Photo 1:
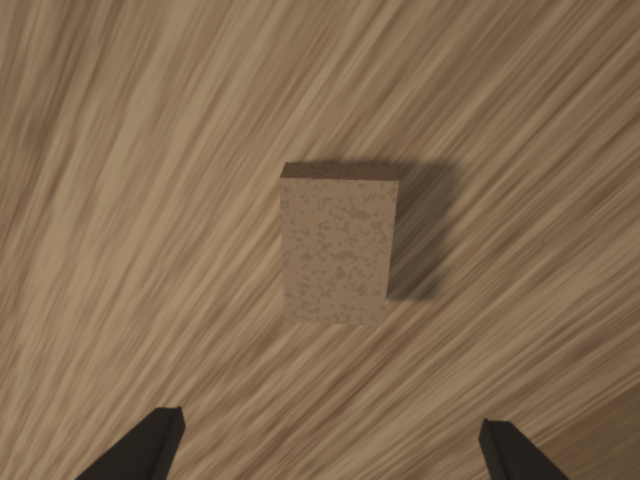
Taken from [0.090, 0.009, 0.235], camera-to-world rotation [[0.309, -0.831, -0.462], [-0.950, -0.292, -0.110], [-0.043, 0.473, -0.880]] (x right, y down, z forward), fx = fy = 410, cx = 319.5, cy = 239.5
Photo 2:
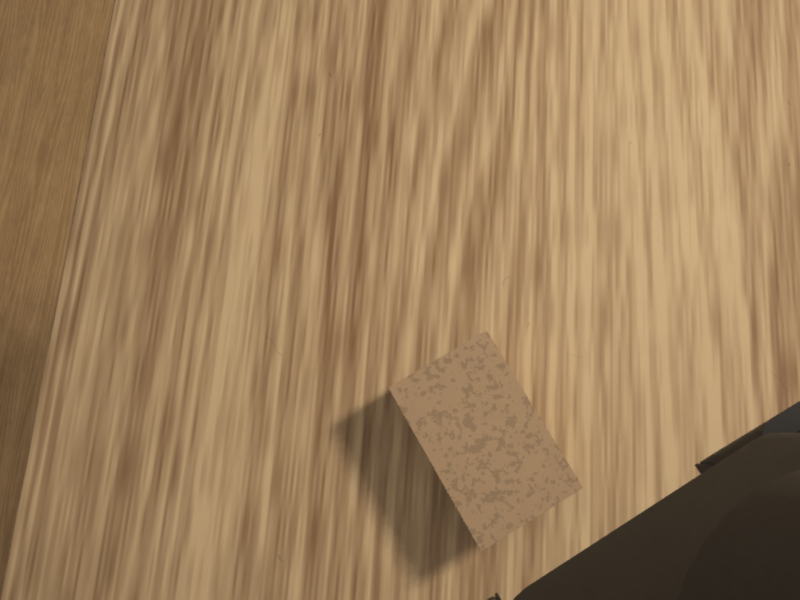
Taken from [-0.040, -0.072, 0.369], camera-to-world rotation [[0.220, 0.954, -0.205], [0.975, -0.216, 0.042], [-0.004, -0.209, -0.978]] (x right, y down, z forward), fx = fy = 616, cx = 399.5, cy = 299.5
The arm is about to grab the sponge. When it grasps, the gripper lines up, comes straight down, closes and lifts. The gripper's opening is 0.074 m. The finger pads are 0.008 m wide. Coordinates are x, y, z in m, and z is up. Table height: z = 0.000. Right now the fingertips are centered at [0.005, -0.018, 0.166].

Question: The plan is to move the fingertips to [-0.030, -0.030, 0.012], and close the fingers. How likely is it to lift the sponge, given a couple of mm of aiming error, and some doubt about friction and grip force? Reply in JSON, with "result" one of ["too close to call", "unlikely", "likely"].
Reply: {"result": "likely"}

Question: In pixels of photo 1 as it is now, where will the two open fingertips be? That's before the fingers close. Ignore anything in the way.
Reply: [276, 247] and [395, 250]

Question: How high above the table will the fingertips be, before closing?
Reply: 0.012 m

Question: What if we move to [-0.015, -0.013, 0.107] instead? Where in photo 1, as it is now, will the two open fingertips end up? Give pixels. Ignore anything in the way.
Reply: [213, 319] and [399, 325]
